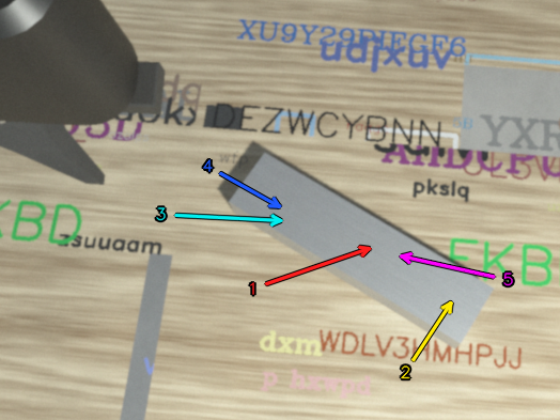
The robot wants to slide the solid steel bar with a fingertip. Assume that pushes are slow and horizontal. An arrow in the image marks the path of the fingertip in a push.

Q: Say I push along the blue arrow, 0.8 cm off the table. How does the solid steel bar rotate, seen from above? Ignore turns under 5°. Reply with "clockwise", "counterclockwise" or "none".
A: none
